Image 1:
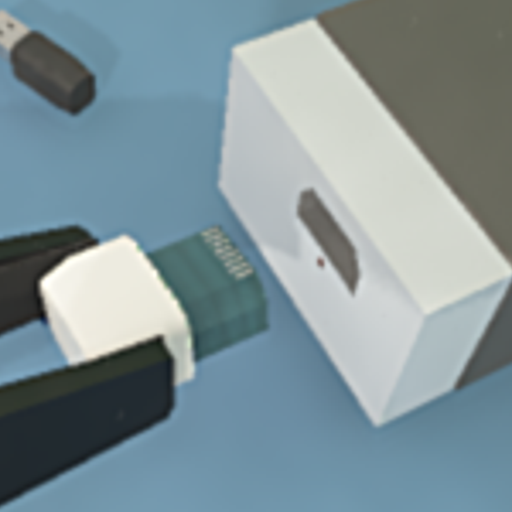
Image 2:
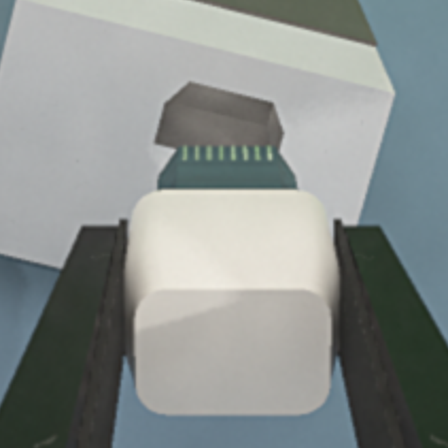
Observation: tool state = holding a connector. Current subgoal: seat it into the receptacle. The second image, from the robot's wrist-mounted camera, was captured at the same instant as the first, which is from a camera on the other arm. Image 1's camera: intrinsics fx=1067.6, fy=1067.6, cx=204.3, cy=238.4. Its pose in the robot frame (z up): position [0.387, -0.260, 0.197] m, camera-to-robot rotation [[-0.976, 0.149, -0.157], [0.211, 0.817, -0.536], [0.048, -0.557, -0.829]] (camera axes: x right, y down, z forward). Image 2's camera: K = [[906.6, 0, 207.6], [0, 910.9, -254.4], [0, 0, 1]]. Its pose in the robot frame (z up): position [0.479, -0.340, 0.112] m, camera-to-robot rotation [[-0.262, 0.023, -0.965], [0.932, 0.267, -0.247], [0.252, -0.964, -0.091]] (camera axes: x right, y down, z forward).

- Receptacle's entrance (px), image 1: x=328, y=236
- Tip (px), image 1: x=239, y=270
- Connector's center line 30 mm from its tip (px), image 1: x=82, y=338
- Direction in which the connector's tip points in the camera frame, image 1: [0.88, -0.36, 0.30]
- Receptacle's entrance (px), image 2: x=222, y=125
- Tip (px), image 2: x=226, y=182
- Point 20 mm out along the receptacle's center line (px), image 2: x=224, y=196
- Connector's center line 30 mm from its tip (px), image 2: x=232, y=335
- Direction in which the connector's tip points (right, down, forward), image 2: [0.00, -0.09, 1.00]
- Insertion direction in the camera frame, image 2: [0.00, -0.09, 1.00]
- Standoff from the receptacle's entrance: 18.5 mm
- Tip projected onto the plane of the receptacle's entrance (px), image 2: x=224, y=118
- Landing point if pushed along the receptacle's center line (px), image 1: x=329, y=232
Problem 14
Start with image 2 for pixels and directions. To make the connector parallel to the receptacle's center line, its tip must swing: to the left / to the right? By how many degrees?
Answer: 0°
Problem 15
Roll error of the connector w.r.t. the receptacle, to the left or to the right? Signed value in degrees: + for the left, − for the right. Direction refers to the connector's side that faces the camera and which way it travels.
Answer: +15
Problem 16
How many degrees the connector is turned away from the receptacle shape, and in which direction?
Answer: 15° counterclockwise
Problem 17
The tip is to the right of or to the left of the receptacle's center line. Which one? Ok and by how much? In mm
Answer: Right, 0.4 mm
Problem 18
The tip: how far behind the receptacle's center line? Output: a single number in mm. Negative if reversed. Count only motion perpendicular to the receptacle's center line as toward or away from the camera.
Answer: -1.2
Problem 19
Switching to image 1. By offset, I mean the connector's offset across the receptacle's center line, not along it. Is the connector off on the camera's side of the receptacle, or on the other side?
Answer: the camera's side
